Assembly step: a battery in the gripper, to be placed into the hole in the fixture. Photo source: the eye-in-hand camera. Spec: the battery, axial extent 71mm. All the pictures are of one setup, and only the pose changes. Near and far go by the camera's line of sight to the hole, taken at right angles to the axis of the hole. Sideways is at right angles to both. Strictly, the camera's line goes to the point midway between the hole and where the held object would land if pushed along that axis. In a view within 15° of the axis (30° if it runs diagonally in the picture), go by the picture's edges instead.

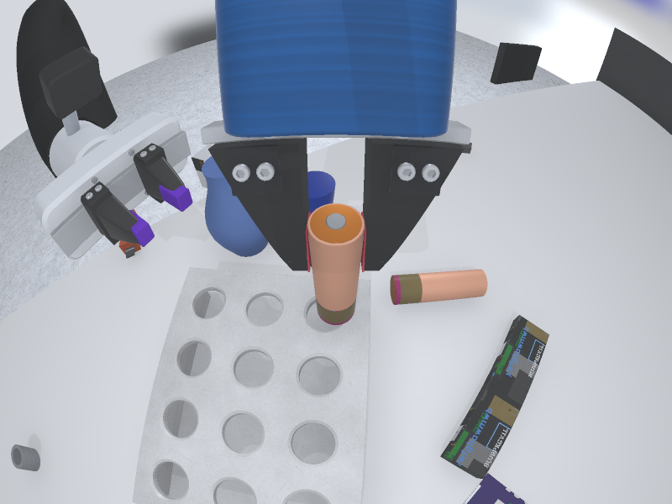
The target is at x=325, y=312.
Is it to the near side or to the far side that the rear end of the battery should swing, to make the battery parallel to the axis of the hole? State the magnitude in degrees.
0 degrees
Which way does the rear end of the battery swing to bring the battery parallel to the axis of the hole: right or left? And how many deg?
0 degrees
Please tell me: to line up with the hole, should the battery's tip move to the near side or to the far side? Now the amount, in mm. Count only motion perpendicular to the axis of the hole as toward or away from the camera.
1 mm to the near side

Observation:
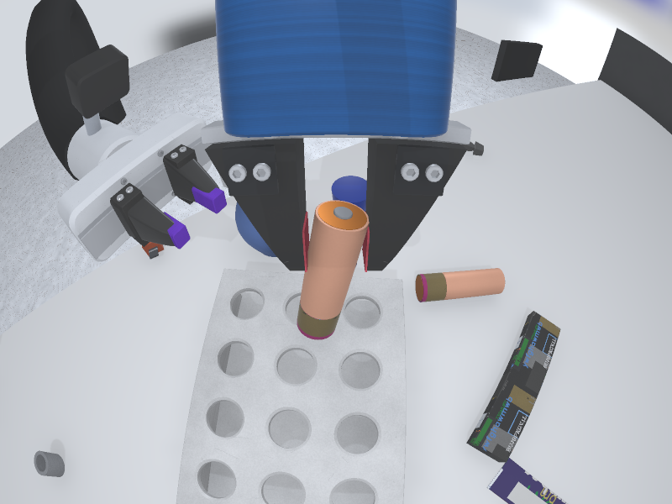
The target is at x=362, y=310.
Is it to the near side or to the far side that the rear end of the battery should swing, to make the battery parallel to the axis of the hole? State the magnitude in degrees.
14 degrees to the near side
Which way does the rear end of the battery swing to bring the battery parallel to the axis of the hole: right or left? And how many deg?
10 degrees left
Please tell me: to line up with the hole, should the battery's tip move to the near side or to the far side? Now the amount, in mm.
15 mm to the far side

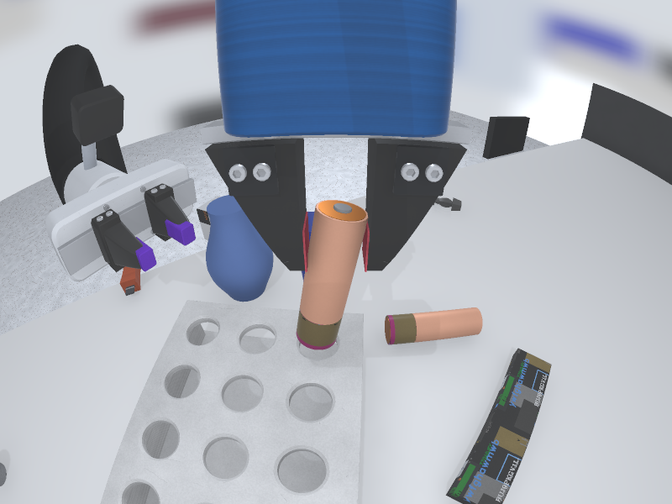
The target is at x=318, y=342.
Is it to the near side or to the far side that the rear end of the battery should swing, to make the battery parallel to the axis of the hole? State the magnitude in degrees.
5 degrees to the near side
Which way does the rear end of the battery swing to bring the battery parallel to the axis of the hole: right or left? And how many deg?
11 degrees left
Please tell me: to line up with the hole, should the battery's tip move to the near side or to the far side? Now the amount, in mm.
4 mm to the far side

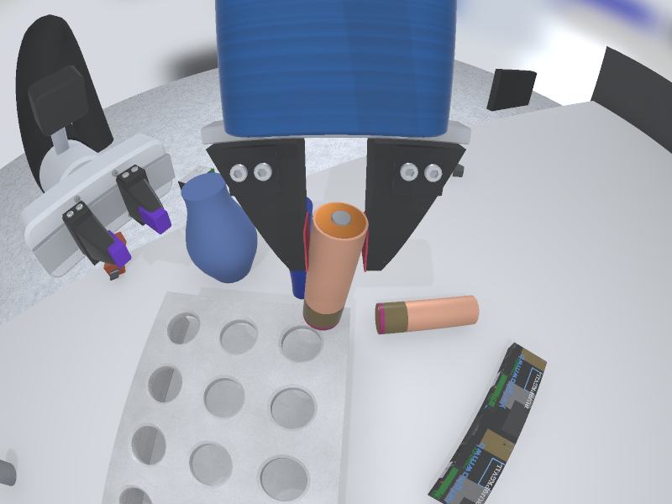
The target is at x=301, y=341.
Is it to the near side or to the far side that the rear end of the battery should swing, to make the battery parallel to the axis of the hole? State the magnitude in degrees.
2 degrees to the far side
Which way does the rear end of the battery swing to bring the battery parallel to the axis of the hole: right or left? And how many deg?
7 degrees left
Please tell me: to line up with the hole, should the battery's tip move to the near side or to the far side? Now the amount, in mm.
14 mm to the near side

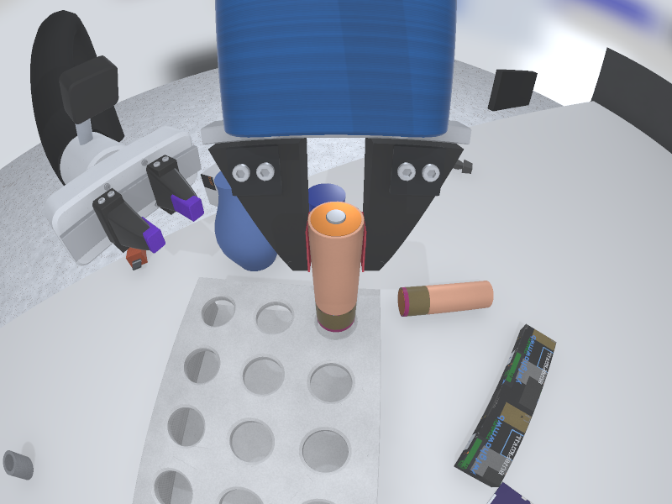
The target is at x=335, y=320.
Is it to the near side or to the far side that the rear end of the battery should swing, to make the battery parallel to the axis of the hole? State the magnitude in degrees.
0 degrees
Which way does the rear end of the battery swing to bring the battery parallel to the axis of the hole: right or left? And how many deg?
0 degrees
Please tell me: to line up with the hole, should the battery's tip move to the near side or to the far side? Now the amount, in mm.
0 mm

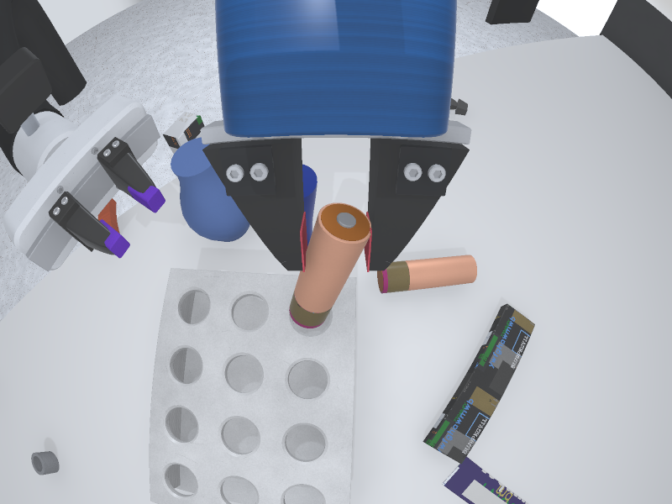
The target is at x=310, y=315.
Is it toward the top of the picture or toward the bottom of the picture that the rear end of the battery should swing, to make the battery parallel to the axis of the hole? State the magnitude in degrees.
16 degrees down
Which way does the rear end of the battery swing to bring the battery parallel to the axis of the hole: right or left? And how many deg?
14 degrees left
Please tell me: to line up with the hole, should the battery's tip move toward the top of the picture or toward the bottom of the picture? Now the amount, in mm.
1 mm down

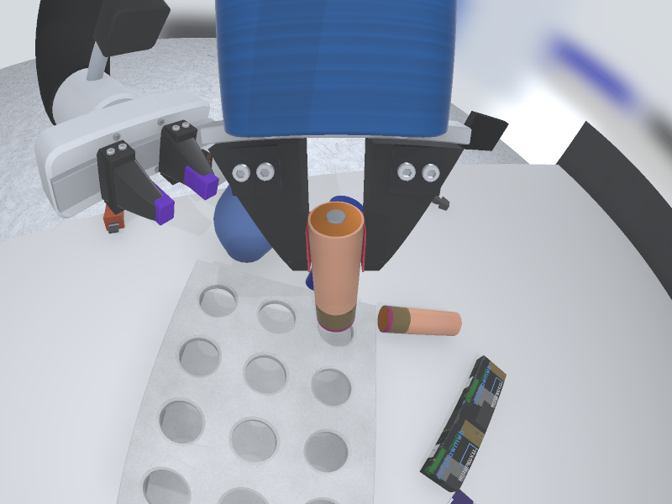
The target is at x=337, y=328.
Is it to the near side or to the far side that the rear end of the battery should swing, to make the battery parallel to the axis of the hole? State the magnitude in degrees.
9 degrees to the far side
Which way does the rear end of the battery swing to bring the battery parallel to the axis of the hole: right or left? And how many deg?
15 degrees right
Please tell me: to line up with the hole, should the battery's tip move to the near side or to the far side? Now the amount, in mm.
3 mm to the far side

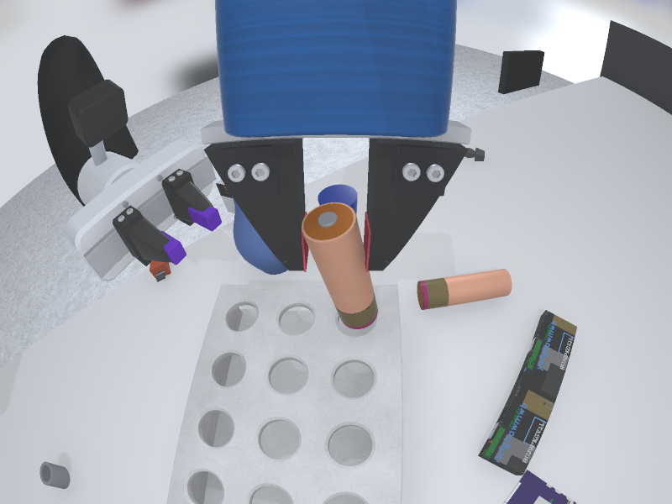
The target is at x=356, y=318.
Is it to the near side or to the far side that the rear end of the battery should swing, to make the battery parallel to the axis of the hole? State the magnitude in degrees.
1 degree to the far side
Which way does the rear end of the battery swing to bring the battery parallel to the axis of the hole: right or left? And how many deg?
7 degrees right
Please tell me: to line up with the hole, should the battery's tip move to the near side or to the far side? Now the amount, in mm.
2 mm to the far side
